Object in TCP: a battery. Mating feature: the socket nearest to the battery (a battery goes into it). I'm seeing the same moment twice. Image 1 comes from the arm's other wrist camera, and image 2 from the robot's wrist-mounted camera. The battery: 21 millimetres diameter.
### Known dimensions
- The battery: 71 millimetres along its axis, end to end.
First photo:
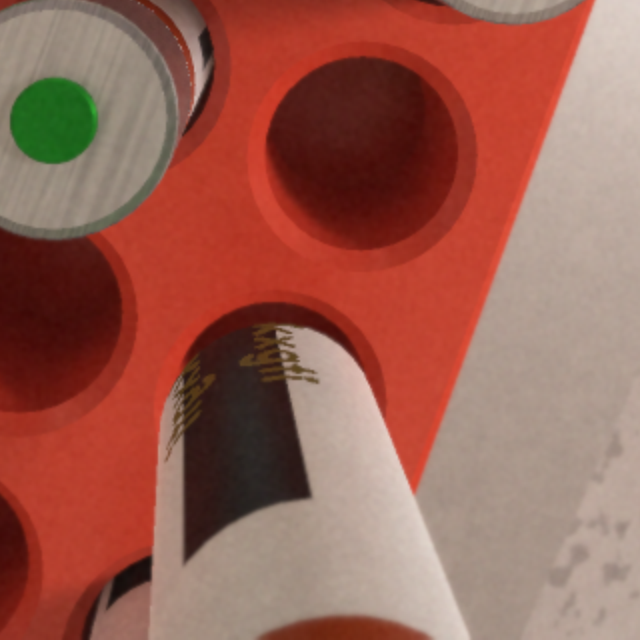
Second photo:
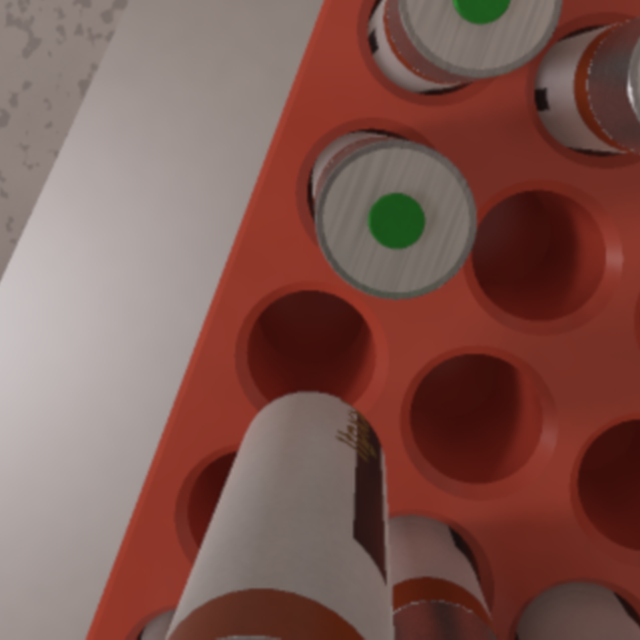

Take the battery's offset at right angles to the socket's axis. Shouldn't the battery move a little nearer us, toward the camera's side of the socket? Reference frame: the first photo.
No
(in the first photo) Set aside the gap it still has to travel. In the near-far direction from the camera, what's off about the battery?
It's too near the camera.
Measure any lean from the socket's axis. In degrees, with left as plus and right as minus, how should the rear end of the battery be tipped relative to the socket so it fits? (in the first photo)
+4°
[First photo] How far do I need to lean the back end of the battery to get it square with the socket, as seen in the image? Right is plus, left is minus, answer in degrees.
-4°
